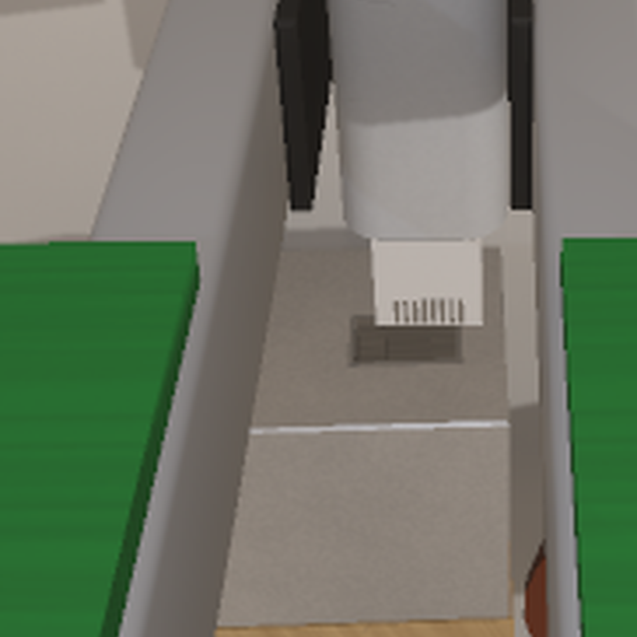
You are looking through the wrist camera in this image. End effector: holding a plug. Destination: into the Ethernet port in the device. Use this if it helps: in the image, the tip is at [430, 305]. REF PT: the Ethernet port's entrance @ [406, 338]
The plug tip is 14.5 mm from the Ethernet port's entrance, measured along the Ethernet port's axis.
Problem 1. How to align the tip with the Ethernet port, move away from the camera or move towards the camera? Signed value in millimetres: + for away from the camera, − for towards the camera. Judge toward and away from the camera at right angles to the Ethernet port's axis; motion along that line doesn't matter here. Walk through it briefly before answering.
Tip at [430, 305], Ethernet port at [406, 338]
Gap along the axis ≈ 14.5 mm
Pushed straight in, it lands at [433, 398]
Its miss has a component of 61.0 px towards the camera
Scale that way ≈ 6.15 px/mm
Offset = 61.0 / 6.15 = 9.9 mm
=> 9.9

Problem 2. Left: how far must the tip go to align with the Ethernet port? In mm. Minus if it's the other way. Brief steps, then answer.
Tip at [430, 305], Ethernet port at [406, 338]
Gap along the axis ≈ 14.5 mm
Pushed straight in, it lands at [433, 398]
Its miss has a component of 25.2 px right
Scale that way ≈ 8.42 px/mm
Offset = 25.2 / 8.42 = 3.0 mm
=> 3.0

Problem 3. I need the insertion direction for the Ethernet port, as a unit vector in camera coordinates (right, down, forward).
[0.00, 0.86, 0.51]

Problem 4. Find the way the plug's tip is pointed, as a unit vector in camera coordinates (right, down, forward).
[0.00, 0.85, 0.52]
